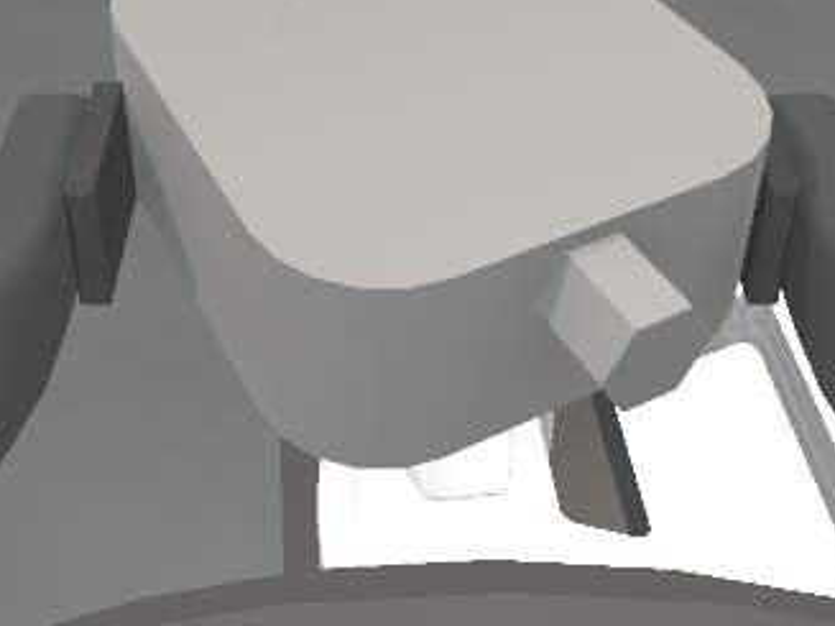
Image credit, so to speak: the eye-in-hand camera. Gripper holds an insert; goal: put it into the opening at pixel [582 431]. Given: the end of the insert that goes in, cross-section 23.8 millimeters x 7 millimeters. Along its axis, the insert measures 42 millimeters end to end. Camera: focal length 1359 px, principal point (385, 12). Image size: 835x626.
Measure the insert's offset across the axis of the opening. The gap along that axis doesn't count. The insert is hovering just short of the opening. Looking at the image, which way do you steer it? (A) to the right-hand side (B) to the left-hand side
A
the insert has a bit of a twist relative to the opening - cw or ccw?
ccw
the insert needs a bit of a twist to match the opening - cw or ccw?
cw
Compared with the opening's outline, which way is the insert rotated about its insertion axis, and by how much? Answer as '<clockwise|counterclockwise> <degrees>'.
counterclockwise 23
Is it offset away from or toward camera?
Toward
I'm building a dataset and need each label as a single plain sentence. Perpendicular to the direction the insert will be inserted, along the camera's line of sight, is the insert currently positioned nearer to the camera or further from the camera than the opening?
It is positioned nearer to the camera.
